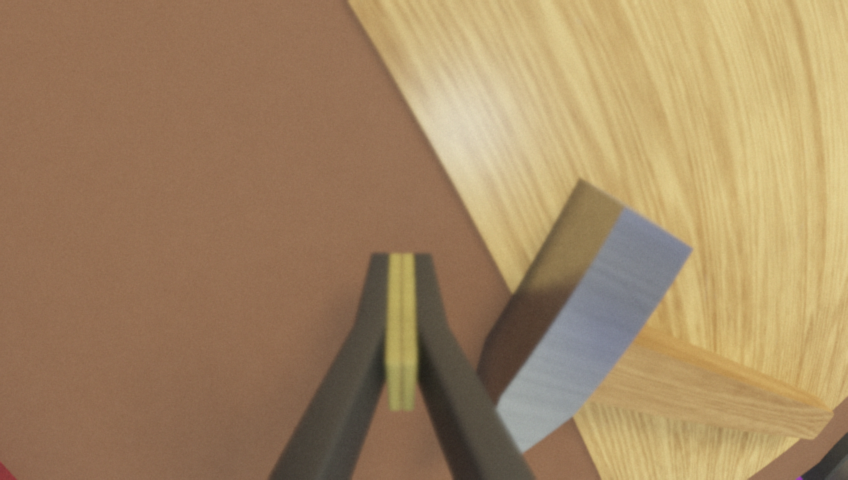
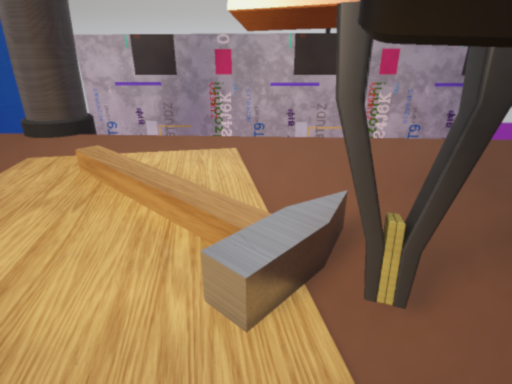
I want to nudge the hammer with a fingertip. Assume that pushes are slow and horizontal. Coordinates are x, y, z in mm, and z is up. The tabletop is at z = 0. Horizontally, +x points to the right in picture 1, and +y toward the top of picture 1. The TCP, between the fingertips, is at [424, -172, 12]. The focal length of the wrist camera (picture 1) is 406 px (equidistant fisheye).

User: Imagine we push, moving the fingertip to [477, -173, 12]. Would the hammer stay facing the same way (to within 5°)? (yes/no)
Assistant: no

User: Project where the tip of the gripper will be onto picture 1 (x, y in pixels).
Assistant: [610, 277]

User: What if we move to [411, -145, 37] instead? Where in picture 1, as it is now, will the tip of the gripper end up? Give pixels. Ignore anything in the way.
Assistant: [309, 201]

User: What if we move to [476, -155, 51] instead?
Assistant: [723, 286]

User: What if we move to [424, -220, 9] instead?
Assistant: [406, 413]
